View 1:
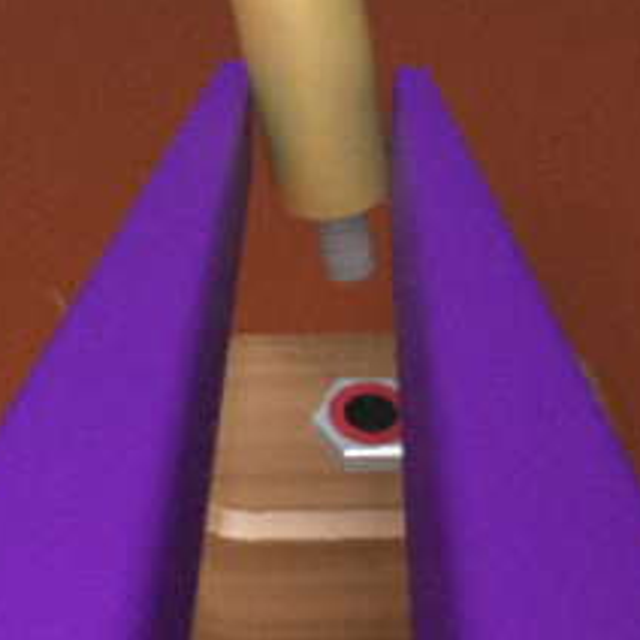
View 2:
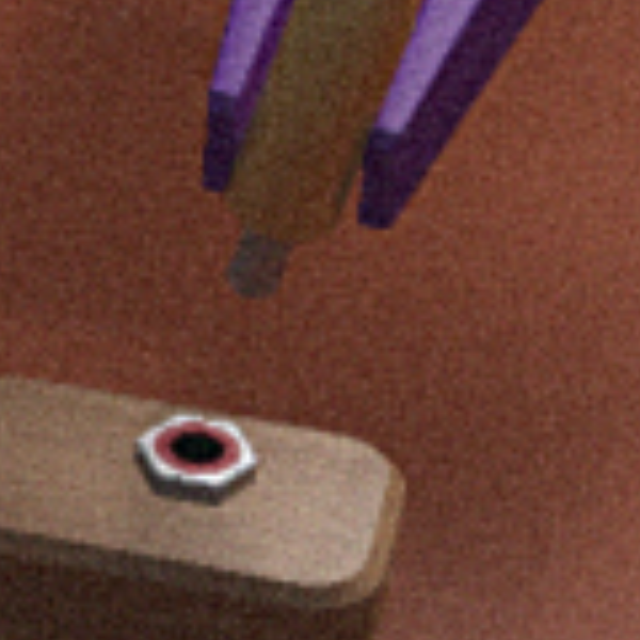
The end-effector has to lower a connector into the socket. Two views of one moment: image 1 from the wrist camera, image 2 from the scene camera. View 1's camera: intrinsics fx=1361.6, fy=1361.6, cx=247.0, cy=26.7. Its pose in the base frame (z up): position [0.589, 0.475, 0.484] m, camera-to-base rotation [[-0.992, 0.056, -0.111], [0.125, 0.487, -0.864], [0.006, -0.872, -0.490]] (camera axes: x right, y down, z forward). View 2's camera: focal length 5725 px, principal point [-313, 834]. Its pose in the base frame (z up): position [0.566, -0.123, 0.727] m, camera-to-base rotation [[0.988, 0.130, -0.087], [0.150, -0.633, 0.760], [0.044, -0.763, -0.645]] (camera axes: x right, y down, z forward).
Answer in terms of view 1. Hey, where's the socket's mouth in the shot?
[370, 413]

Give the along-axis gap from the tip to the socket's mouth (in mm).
21

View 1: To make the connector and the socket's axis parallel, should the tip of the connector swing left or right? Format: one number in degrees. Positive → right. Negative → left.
-12

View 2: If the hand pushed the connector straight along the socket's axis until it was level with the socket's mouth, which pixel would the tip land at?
[228, 449]

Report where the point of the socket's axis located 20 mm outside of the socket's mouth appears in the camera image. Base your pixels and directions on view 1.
[380, 271]

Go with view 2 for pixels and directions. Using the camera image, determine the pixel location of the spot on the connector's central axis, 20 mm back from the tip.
[307, 136]

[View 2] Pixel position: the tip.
[249, 286]

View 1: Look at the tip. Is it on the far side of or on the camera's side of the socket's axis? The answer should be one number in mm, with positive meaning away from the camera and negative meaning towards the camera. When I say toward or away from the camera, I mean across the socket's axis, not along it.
-1

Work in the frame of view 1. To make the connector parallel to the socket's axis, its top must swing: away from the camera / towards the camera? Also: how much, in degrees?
1° towards

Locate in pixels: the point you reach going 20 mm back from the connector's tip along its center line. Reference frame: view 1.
[318, 106]

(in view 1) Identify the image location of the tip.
[351, 271]

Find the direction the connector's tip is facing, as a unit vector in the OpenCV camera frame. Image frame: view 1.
[0.19, 0.87, 0.45]

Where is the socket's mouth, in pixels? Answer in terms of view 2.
[197, 448]

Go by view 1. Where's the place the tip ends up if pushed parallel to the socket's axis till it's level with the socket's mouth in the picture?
[343, 418]

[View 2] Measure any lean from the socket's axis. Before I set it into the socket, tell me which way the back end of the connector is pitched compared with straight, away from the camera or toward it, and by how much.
Toward the camera by 3°

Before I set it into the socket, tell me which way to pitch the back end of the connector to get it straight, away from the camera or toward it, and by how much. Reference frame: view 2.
Away from the camera by 3°
